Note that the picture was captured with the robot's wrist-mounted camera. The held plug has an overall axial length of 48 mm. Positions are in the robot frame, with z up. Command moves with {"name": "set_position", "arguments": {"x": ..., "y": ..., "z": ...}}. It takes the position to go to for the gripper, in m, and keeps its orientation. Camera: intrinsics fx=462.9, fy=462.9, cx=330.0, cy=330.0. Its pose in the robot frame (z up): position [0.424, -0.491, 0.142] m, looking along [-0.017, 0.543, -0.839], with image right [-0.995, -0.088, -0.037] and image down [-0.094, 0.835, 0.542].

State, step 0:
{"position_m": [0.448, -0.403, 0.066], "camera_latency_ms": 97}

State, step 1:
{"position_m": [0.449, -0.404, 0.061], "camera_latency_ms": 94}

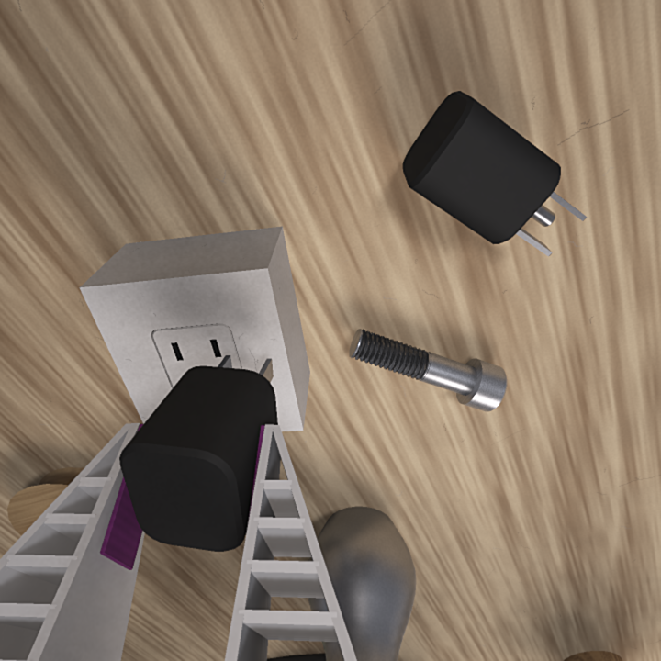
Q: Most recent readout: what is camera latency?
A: 94 ms

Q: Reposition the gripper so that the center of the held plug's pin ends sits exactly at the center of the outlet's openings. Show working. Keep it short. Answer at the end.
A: Now at [0.449, -0.404, 0.061]
Move by [0.018, 0.002, -0.009]
x: 0.449 + 0.018 = 0.467
y: -0.404 + 0.002 = -0.402
z: 0.061 - 0.009 = 0.052
Answer: {"name": "set_position", "arguments": {"x": 0.467, "y": -0.402, "z": 0.052}}

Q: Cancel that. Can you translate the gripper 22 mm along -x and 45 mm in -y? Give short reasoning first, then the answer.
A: Now at [0.449, -0.404, 0.061]
Move by [-0.022, -0.045, 0.000]
x: 0.449 - 0.022 = 0.427
y: -0.404 - 0.045 = -0.449
z: 0.061 + 0.000 = 0.061
Answer: {"name": "set_position", "arguments": {"x": 0.427, "y": -0.449, "z": 0.061}}
